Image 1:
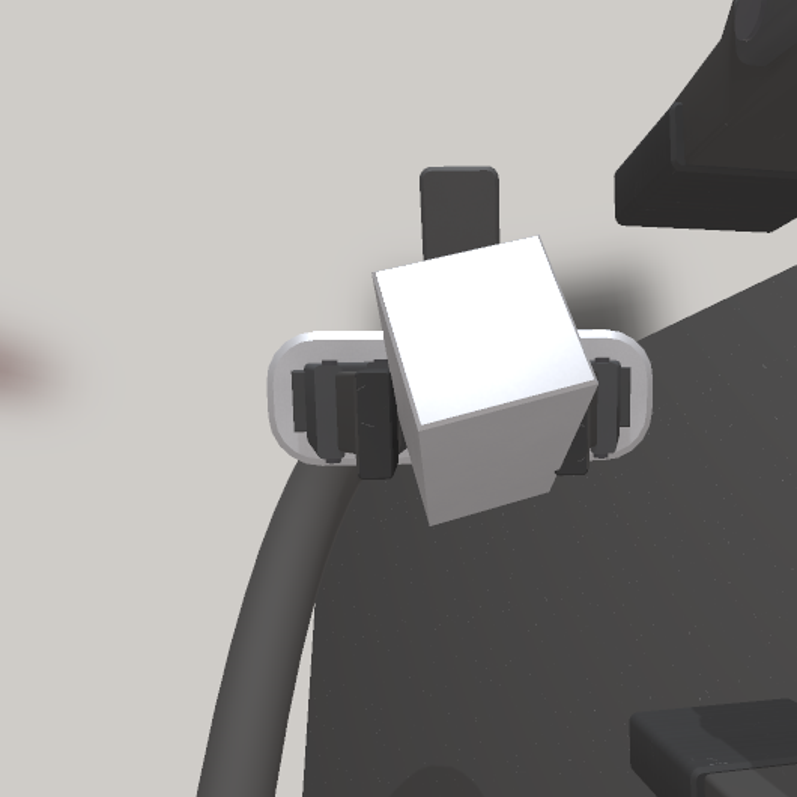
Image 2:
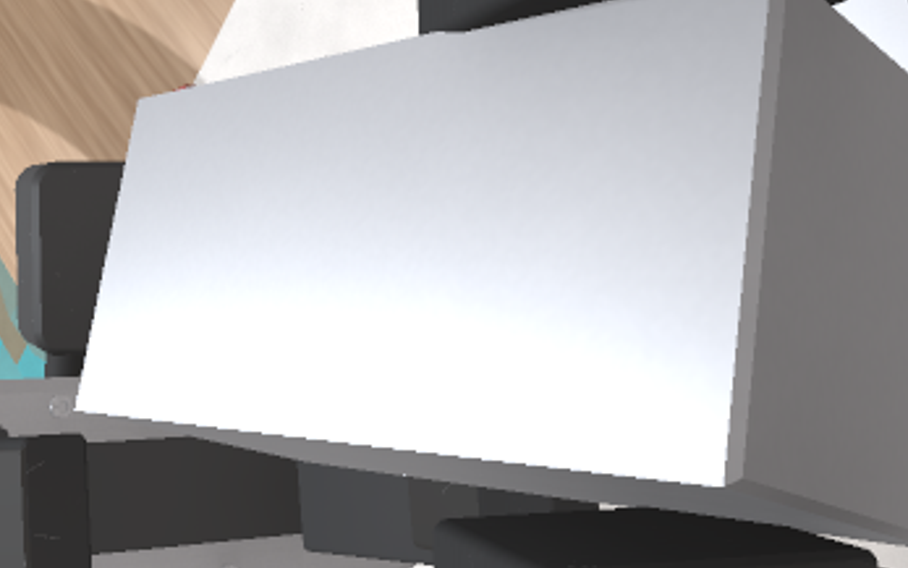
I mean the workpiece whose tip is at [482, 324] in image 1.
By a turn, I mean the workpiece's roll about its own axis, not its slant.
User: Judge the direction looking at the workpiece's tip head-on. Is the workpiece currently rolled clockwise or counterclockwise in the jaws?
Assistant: counterclockwise
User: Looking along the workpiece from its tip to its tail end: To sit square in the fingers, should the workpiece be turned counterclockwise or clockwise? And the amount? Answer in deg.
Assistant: 15° clockwise
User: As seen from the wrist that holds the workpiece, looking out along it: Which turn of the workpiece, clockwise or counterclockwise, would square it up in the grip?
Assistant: counterclockwise
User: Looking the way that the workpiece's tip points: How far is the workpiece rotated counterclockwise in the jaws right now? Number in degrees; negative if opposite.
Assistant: -15
